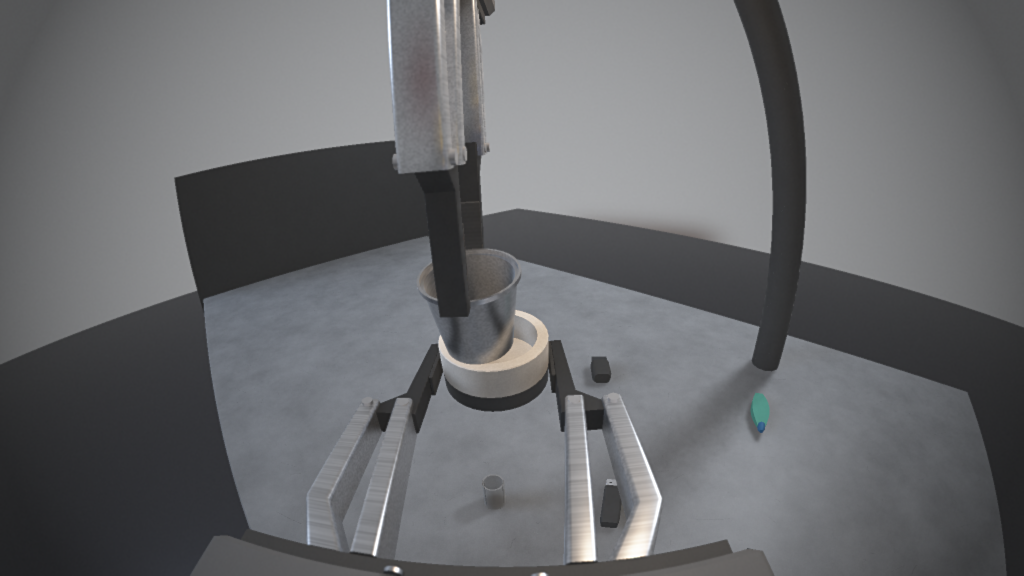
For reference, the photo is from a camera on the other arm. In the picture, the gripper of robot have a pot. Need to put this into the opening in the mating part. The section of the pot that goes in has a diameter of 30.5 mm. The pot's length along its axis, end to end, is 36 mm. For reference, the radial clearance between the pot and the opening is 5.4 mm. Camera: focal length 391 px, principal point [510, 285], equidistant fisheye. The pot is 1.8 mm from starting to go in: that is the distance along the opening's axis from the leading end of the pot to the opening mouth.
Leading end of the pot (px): [479, 341]
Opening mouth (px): [492, 335]
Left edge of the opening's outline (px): [448, 340]
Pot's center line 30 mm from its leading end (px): [470, 284]
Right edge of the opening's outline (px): [536, 331]
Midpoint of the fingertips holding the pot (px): [466, 287]
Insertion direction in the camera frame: [0.06, 0.89, 0.45]
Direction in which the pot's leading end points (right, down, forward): [0.08, 0.84, 0.53]
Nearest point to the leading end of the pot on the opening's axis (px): [492, 332]
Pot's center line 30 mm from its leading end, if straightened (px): [472, 281]
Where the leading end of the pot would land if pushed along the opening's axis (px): [480, 344]

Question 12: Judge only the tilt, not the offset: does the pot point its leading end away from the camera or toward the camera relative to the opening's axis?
Away

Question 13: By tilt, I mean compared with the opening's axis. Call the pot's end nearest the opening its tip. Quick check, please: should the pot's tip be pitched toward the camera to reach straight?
Yes

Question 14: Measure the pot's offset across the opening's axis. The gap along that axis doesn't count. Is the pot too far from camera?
No

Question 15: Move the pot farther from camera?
Yes

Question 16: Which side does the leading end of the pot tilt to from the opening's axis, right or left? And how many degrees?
Right, 2 degrees
